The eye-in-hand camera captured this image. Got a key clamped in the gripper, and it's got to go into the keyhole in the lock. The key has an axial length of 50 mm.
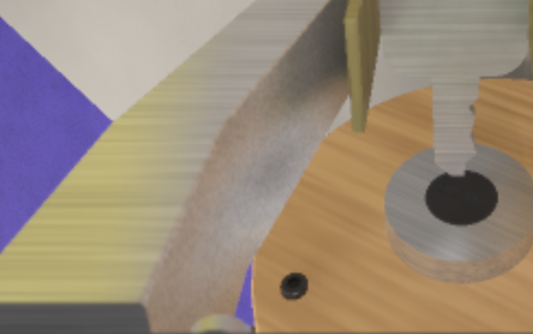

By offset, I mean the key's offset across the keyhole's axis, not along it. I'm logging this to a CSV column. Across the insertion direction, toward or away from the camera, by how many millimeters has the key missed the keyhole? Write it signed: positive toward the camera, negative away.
0.9

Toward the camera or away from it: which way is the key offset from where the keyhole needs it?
Toward

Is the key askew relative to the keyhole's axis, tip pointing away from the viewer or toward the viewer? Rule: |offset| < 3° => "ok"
ok

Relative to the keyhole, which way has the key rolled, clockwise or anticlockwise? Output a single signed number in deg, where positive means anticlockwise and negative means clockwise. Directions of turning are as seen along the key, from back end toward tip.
30

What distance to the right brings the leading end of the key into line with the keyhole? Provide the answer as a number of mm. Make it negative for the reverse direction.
0.8

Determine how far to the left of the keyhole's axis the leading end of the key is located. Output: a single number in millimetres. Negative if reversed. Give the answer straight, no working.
0.8

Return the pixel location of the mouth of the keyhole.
(461, 196)

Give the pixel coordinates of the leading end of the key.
(457, 170)

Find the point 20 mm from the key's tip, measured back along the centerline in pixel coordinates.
(455, 87)

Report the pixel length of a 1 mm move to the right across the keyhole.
4.9

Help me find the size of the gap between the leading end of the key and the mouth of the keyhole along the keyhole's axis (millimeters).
7.6

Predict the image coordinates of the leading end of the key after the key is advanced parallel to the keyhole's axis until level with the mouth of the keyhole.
(457, 199)
